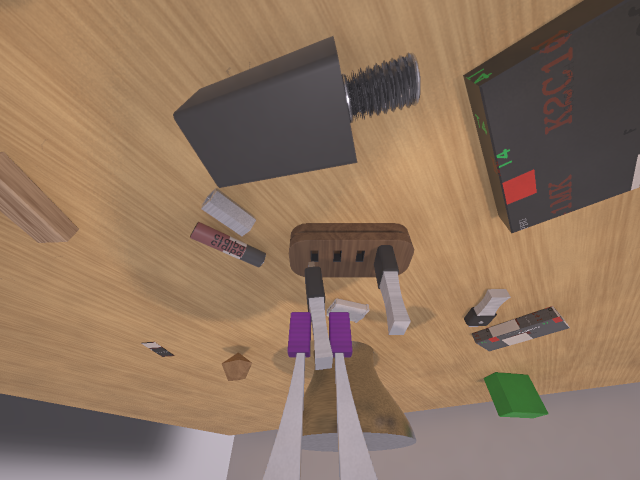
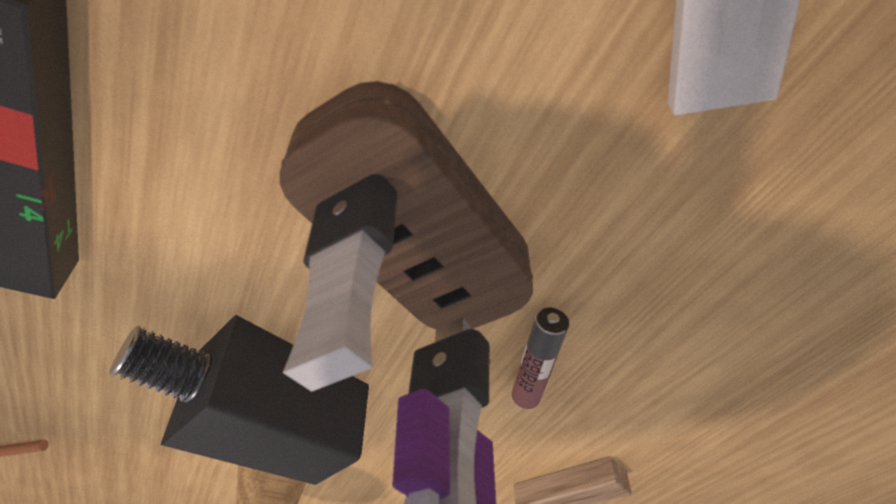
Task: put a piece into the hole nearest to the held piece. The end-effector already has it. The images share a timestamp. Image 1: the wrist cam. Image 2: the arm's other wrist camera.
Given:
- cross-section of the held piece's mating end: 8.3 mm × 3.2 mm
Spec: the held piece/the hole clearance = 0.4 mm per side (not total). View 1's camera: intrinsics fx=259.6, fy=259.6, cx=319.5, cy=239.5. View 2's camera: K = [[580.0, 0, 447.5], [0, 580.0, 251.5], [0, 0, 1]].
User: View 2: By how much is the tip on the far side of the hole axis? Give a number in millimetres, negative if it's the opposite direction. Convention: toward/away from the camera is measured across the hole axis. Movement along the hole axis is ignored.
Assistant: +1.8
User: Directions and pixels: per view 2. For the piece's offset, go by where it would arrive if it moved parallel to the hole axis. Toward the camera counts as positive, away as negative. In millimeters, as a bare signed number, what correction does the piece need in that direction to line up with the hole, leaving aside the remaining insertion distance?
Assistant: 1.8
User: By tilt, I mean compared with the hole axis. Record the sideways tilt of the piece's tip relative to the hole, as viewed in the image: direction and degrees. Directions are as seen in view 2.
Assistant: Right, 3°
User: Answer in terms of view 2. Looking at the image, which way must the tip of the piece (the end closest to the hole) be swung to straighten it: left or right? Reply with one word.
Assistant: left
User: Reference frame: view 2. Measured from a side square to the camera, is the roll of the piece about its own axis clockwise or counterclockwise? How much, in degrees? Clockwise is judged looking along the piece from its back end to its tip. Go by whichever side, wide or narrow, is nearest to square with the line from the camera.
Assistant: 35 deg counterclockwise
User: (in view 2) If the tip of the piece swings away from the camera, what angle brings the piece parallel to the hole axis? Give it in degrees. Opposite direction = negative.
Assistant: -6
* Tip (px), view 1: (311, 266)
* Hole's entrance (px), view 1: (314, 256)
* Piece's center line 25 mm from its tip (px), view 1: (316, 306)
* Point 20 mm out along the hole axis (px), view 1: (314, 285)
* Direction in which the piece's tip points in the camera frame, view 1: [-0.12, -0.71, 0.69]
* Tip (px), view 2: (452, 326)
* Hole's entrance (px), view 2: (451, 297)
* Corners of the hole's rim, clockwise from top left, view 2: (433, 299), (462, 287), (470, 295), (441, 307)
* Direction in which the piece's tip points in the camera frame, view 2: [0.06, -0.63, 0.77]
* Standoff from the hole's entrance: 8.0 mm
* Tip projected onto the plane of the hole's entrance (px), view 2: (452, 302)
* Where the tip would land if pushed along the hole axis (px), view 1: (311, 255)
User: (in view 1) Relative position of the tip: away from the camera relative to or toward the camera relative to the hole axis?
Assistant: Toward
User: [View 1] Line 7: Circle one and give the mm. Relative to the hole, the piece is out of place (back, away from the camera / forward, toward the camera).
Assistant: Forward, toward the camera, 0.7 mm
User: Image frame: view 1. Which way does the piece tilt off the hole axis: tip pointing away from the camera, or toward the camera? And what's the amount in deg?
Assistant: 0 deg
